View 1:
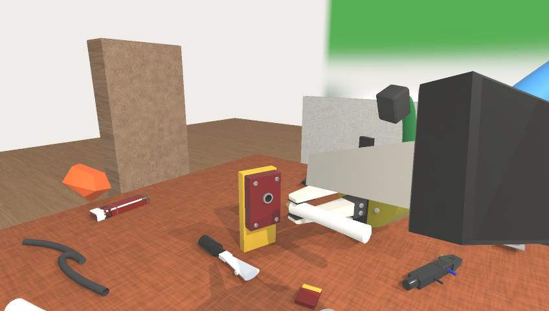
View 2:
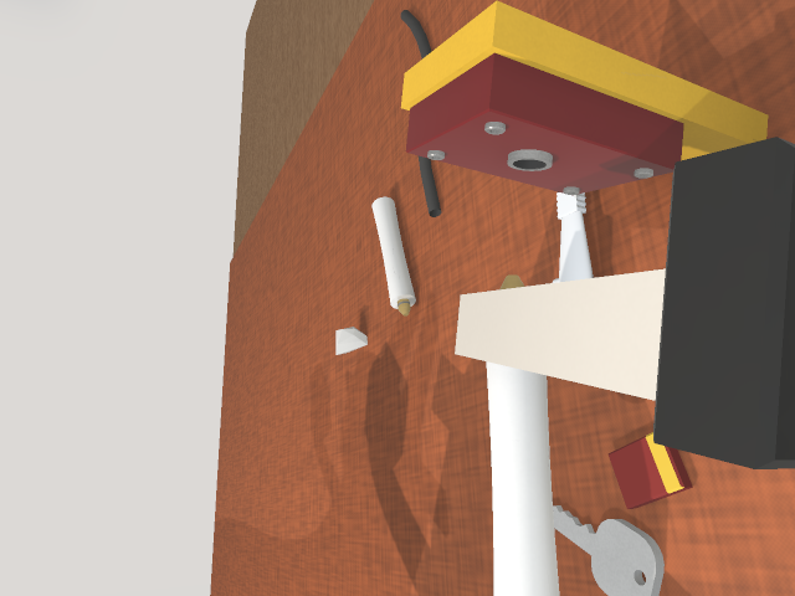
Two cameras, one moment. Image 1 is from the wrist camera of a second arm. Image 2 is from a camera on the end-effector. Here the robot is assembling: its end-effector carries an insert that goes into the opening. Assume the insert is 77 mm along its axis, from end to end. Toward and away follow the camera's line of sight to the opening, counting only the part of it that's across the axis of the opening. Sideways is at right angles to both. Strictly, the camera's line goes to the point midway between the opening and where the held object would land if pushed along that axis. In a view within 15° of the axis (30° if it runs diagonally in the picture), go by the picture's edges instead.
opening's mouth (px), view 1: x=268, y=198
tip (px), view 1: x=287, y=203
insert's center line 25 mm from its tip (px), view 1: x=309, y=212
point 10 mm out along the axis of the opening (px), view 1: x=274, y=202
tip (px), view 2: x=512, y=276
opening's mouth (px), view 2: x=529, y=164
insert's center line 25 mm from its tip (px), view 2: x=517, y=389
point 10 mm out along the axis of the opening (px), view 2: x=525, y=207
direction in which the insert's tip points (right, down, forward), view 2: [0.01, -0.97, 0.25]
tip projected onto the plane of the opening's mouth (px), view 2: x=523, y=158
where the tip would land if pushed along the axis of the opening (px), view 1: x=270, y=194

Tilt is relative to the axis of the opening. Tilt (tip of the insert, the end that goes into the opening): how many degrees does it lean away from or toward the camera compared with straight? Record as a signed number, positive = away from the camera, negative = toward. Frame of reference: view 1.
-9.9°

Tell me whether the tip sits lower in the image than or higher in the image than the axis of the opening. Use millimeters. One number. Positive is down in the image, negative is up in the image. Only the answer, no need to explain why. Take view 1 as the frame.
-4.6

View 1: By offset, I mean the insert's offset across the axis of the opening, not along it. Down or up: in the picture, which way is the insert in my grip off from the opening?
up

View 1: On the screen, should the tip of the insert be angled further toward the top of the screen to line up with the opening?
Yes

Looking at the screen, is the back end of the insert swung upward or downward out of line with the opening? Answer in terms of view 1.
upward
